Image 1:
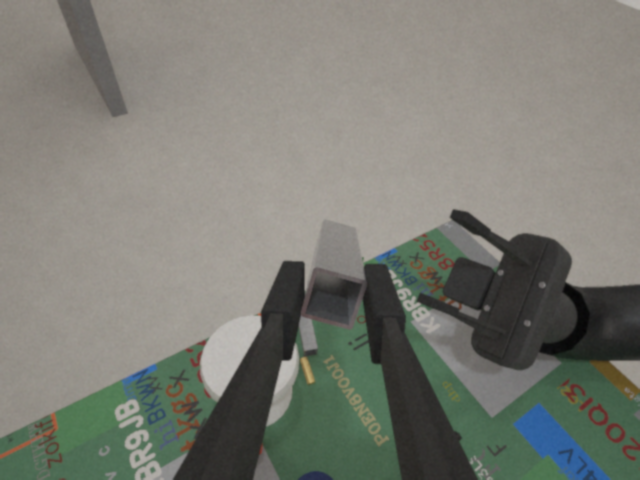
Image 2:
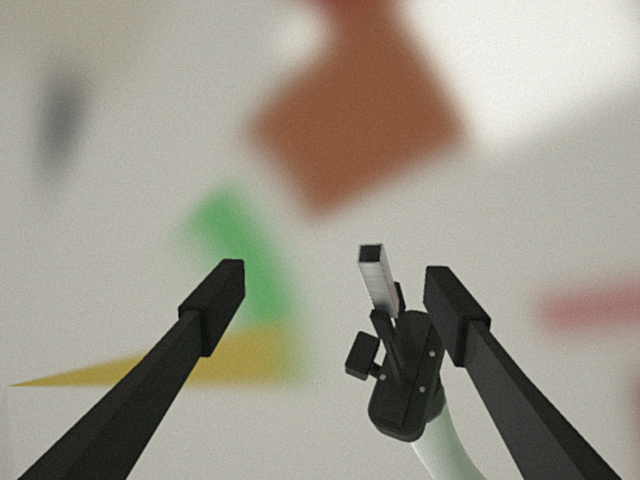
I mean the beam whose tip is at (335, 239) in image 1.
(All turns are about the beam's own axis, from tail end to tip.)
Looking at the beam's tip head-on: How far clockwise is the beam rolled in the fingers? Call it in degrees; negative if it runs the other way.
-14.0
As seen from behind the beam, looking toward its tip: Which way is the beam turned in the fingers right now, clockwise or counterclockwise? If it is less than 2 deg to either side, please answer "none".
clockwise
